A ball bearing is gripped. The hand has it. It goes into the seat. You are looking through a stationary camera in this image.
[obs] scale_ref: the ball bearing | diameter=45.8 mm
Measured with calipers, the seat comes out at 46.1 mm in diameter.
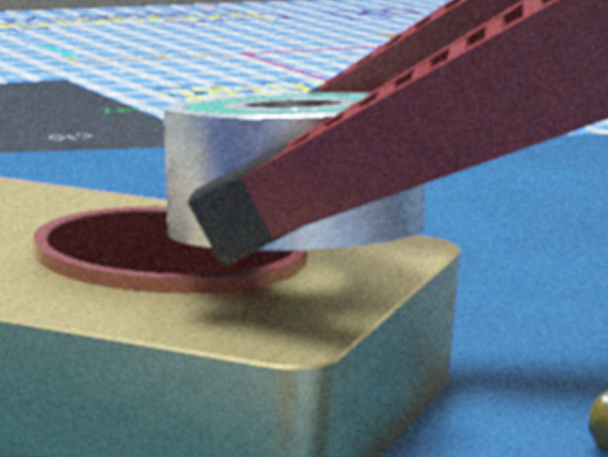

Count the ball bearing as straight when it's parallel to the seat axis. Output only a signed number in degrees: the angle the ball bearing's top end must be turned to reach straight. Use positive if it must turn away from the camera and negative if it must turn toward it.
-6.0
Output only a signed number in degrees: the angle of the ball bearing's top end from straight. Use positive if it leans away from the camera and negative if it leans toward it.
6.0
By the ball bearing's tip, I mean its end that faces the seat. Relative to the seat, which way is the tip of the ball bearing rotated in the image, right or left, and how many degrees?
Right, 4.2 degrees
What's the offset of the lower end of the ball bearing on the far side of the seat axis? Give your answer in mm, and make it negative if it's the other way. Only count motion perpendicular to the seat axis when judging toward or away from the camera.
-11
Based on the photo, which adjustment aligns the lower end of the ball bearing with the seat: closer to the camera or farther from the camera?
Farther
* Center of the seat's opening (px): (170, 239)
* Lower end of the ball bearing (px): (295, 229)
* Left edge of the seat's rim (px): (47, 233)
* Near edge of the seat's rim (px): (164, 273)
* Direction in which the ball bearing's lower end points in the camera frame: [0.03, 0.97, 0.24]
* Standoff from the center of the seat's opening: 6 mm
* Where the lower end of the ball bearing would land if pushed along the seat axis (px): (293, 260)
